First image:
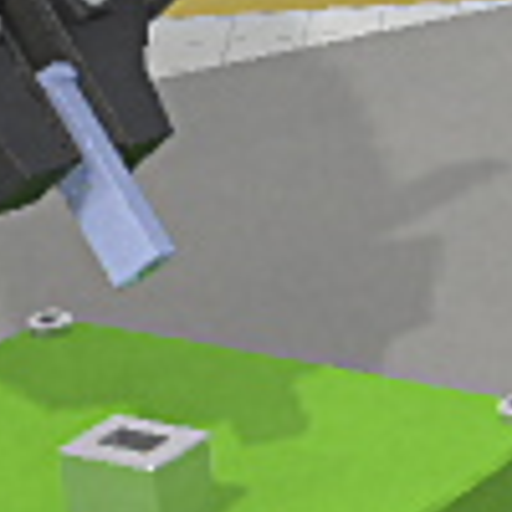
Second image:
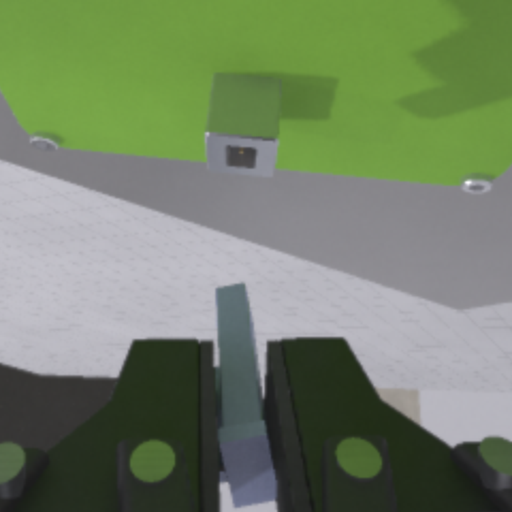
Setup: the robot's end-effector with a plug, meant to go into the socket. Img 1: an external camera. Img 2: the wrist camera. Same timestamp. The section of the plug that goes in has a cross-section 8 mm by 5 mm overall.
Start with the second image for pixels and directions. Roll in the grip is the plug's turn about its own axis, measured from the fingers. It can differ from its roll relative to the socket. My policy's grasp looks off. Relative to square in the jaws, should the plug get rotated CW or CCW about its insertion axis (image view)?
CW
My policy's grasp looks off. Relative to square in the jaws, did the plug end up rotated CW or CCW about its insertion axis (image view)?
CCW
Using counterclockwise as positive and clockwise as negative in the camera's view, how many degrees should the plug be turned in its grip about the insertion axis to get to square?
-12°
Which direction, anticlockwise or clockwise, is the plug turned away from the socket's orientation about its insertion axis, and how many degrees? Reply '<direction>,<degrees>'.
anticlockwise,11
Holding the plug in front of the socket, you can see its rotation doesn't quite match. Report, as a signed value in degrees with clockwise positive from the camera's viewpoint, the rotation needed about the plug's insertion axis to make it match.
+11 degrees
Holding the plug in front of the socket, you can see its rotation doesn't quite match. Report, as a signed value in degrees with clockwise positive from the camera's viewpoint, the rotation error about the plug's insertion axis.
-11 degrees
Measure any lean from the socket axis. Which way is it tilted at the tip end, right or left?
left
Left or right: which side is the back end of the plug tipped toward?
Right
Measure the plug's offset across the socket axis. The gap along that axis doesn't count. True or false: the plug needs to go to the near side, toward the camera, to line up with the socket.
True
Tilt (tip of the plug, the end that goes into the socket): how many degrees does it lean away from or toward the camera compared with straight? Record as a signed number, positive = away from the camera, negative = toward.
40°
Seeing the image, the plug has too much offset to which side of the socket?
The right
